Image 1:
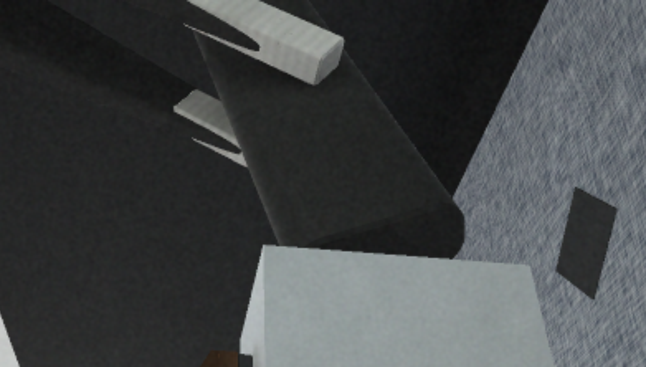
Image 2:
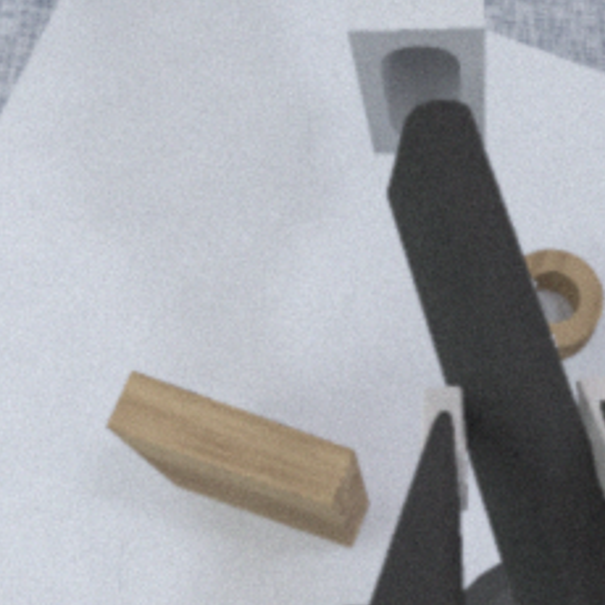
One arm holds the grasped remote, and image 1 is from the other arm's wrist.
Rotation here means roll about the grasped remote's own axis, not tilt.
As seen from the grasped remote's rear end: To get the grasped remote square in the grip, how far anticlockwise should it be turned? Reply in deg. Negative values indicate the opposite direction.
17

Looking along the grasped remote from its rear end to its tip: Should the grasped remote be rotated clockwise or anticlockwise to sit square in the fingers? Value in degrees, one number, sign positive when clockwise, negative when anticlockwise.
-17

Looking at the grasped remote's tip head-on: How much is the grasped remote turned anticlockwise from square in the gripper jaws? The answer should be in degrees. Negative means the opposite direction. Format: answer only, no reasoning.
17

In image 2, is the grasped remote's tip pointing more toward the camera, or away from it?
Away

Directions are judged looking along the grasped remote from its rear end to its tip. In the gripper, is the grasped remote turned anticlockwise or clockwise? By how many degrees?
Clockwise, 17°
